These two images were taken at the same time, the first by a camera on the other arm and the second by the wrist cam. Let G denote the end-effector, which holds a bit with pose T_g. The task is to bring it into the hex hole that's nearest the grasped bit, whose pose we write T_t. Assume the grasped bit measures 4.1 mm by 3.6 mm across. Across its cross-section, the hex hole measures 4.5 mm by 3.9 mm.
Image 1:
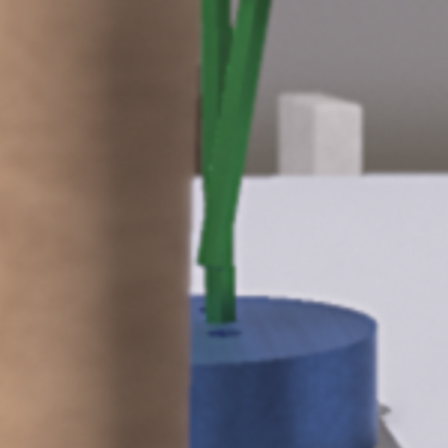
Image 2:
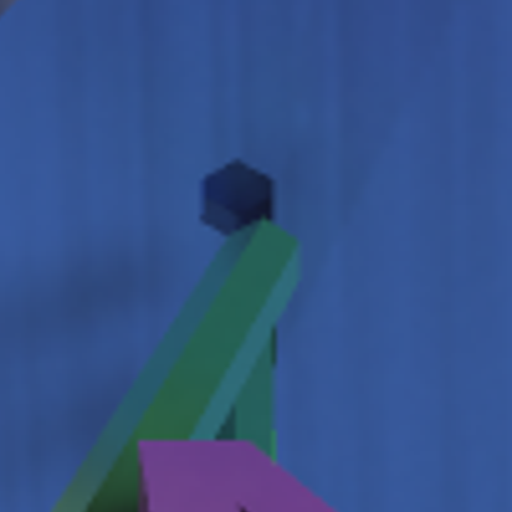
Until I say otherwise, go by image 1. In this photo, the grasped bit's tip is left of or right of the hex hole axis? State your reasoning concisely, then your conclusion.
Tip at (211, 266), hex hole at (225, 333)
Gap along the axis ≈ 7.7 mm
Pushed straight in, it lands at (212, 332)
Its miss has a component of 12.9 px left
Scale that way ≈ 8.81 px/mm
Offset = 12.9 / 8.81 = 1.5 mm
Final answer: Left

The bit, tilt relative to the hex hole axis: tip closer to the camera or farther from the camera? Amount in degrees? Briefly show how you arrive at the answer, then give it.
If it were straight, the bit would be seen about 81° from end-on
It's seen about 83° from end-on
Its back end leans 83 - 81 = 2° farther from the camera, so its tip points closer to the camera
Final answer: 2° closer

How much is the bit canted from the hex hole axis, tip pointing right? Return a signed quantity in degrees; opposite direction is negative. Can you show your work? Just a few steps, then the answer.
Tip at (211, 266)
20 mm back along its center line: (239, 93)
If it were straight, that would be at (208, 91)
The difference has a component of 31.1 px right
At about 8.97 px/mm, that's 31.1 / 8.97 = 3.5 mm
Its back end leans asin(3.5 / 20) = 10° that way, so its tip points left
Final answer: -10

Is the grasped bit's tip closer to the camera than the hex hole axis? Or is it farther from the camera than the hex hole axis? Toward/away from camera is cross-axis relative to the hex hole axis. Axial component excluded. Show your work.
Image 1: tip at (211, 266), hex hole at (225, 333)
Image 2: tip at (264, 256), hex hole at (237, 200)
Let g be the gap along the axis, d the offset away from image 1's camera, and s the offset to the right in image 1
s ≈ -1.5 mm
In image 1 it looks 7.6 mm out along the axis: 0.98 g + 0.19 d = 7.6
In image 2 it looks 2.7 mm out along the axis: 0.27 g + 0.96 d - 0.01 s = 2.7
Solving: g = 7.6 mm, d = 0.7 mm
Final answer: Farther
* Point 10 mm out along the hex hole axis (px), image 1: (223, 247)
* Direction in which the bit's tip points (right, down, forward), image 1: [-0.18, 0.98, 0.10]
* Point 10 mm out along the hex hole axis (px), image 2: (235, 257)
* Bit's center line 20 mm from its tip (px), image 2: (183, 395)
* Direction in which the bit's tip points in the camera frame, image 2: [0.25, -0.21, 0.94]
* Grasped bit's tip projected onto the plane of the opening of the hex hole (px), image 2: (264, 213)

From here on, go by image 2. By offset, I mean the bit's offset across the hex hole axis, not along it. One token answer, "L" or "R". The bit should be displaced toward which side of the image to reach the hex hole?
L

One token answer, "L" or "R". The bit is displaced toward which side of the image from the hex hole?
R
